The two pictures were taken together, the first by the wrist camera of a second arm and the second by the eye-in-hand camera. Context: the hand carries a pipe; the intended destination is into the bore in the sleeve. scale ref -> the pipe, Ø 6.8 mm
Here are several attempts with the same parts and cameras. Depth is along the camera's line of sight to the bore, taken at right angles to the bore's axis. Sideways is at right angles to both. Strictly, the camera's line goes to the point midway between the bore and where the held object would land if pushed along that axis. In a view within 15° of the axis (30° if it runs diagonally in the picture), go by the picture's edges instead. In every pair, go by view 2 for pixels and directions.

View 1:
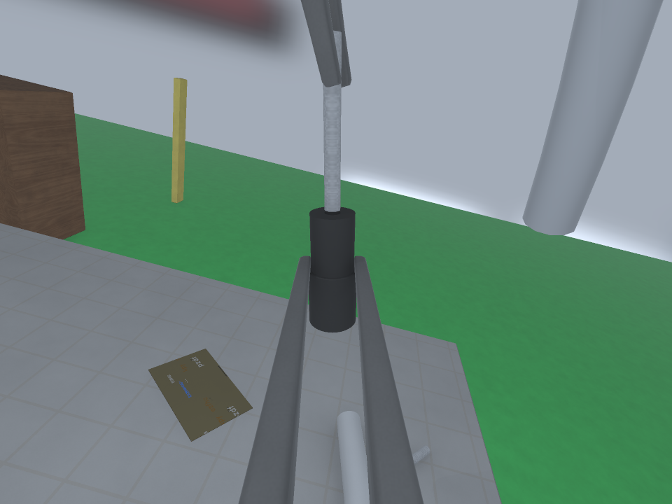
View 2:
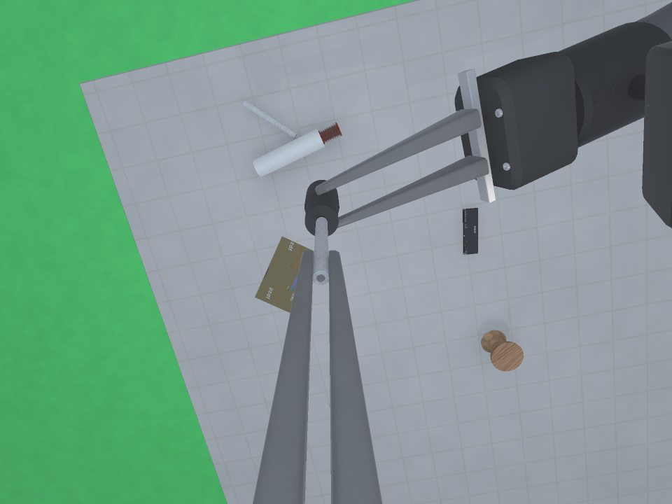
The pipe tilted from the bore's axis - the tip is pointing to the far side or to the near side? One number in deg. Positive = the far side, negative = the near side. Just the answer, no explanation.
0
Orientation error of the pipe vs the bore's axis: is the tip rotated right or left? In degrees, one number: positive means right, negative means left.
0
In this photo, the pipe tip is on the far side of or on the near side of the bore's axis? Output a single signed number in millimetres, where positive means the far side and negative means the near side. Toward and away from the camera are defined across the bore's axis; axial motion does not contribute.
0.0
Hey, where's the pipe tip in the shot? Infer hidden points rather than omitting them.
(321, 222)
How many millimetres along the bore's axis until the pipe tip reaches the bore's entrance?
1.4 mm

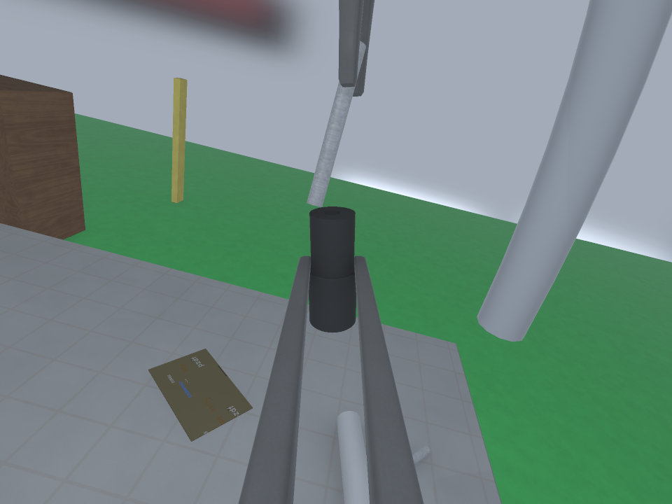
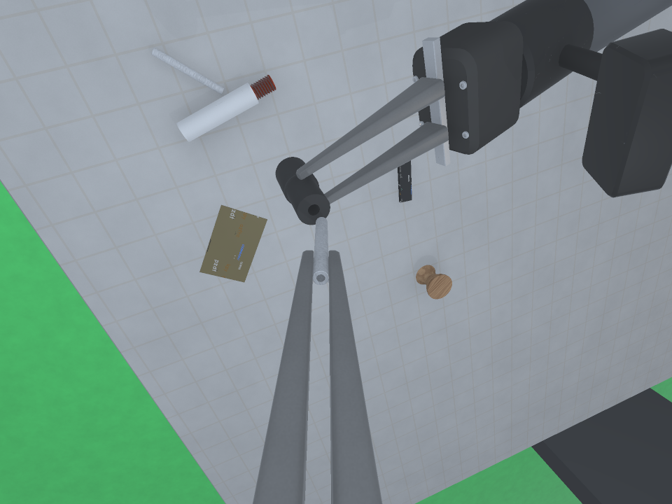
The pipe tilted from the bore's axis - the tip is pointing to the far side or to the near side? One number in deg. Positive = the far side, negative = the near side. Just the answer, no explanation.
+18
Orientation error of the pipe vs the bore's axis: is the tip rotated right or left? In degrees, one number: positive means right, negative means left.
+11
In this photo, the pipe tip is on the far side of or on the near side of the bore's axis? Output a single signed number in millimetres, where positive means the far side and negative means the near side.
+7.7
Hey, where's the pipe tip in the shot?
(321, 222)
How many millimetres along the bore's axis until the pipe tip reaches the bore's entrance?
3.7 mm

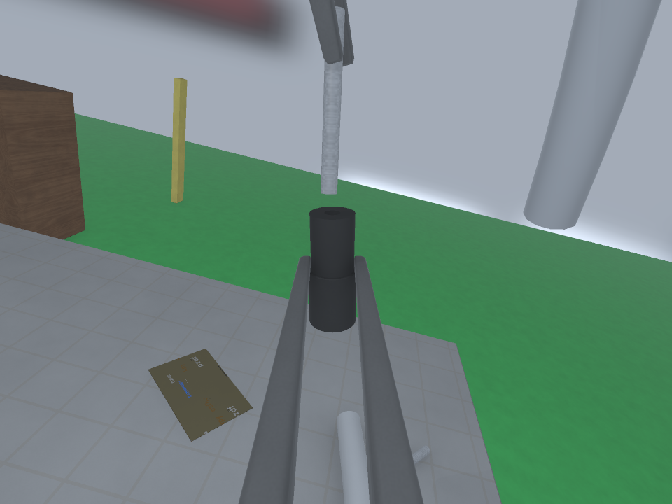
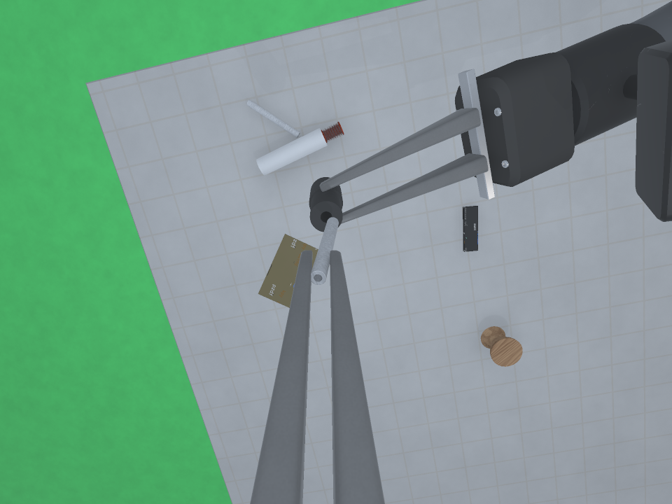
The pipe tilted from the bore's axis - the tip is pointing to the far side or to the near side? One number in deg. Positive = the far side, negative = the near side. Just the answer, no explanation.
0
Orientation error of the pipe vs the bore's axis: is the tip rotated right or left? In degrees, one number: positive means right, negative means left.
+7
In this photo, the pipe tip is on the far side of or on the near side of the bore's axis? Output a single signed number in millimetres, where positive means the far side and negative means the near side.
+0.3
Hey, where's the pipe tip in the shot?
(332, 222)
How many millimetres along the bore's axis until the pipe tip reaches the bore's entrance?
9.4 mm

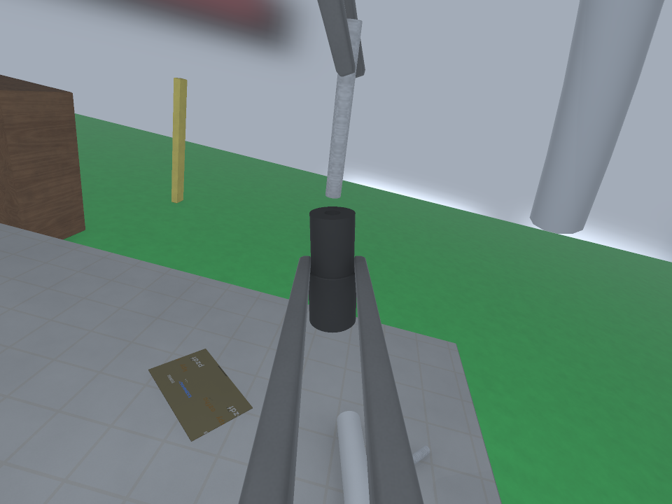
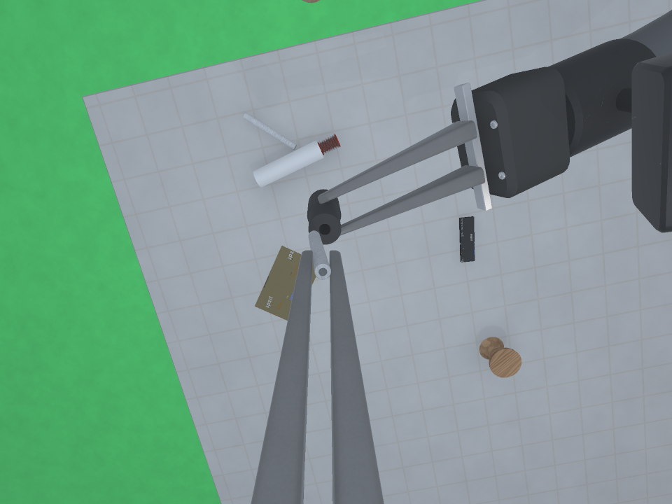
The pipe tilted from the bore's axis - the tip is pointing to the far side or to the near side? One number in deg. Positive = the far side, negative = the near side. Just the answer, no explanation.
+8
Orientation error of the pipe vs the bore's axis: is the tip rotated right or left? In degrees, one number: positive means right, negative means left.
-4
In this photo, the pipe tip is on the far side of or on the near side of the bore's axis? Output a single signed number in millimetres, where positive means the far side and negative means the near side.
+2.1
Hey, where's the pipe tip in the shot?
(314, 236)
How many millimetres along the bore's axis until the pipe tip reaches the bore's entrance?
5.9 mm

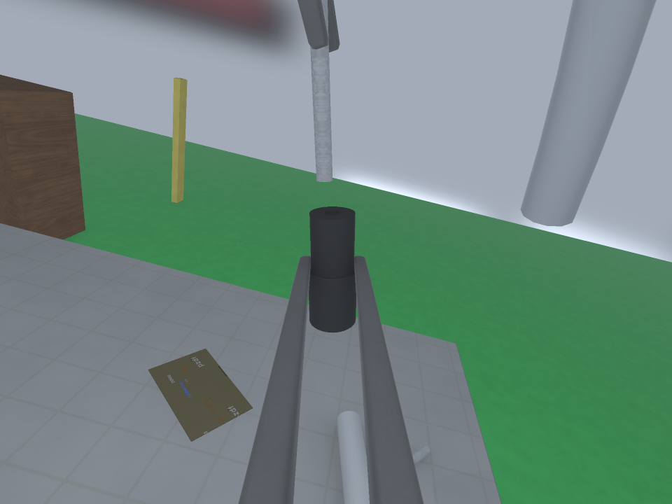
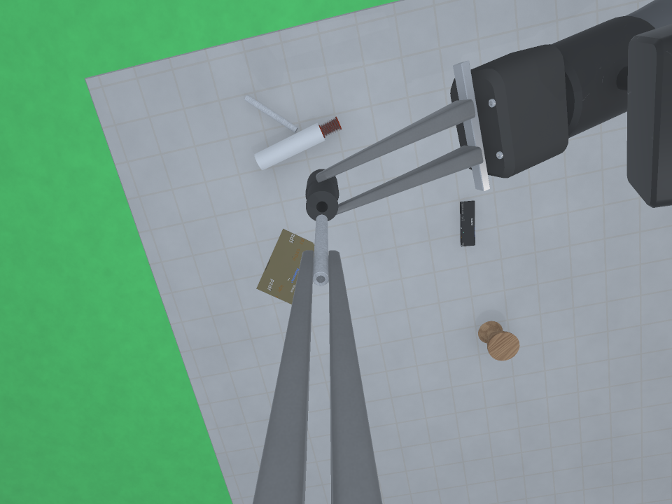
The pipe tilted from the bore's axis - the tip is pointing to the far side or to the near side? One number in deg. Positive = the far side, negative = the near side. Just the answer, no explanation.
-2
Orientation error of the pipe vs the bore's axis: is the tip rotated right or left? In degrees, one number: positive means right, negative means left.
0
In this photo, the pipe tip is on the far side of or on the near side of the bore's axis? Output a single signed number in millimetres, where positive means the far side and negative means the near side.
+3.5
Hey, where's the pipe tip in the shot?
(321, 220)
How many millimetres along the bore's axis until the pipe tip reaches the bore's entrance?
13.7 mm
